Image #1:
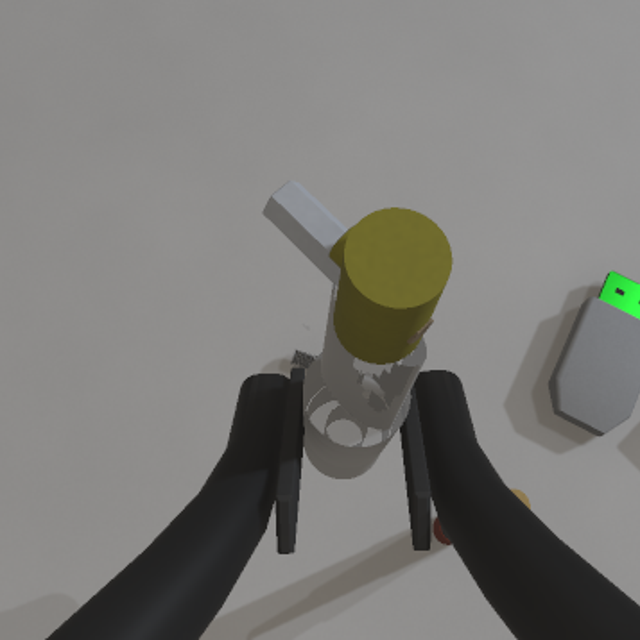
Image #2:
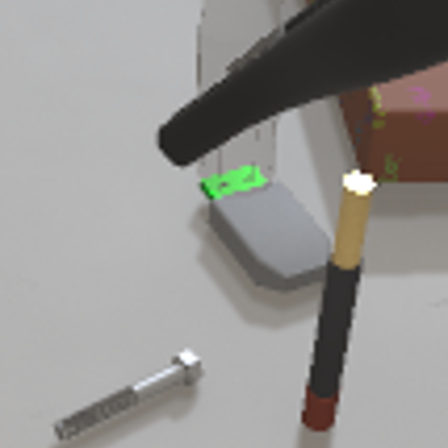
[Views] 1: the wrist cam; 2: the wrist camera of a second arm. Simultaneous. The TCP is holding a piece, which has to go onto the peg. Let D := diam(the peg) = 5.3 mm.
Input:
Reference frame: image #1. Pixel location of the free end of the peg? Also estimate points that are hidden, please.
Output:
(513, 506)

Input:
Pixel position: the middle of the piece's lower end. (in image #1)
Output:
(342, 439)

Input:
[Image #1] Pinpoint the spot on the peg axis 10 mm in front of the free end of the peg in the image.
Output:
(529, 500)

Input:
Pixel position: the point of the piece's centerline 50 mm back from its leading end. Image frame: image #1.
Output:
(376, 330)

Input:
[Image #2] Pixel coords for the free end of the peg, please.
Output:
(359, 182)

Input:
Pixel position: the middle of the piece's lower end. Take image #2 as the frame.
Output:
(236, 176)

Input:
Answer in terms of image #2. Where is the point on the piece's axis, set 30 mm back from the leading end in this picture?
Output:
(241, 10)

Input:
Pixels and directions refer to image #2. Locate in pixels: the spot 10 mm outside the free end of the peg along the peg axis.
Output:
(366, 137)

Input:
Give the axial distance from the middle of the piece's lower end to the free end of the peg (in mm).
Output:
15.0 mm

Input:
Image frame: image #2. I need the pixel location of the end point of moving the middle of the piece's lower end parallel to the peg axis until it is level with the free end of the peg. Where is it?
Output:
(229, 246)

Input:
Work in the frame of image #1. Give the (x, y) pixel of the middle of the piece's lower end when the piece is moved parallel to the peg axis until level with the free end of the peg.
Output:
(336, 452)

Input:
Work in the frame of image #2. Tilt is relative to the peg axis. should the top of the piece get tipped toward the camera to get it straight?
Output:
yes

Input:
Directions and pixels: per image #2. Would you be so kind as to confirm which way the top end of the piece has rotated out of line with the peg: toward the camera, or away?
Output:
Away

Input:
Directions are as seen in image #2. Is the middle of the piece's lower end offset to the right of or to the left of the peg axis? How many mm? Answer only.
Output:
Left, 20.1 mm

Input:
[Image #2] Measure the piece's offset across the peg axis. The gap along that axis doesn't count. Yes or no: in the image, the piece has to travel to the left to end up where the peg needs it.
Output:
No

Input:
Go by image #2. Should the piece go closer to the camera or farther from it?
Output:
Farther

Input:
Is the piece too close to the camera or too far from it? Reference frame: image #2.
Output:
Too close

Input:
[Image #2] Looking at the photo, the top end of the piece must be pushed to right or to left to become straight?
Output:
right

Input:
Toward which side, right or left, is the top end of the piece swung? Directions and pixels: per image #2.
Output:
left
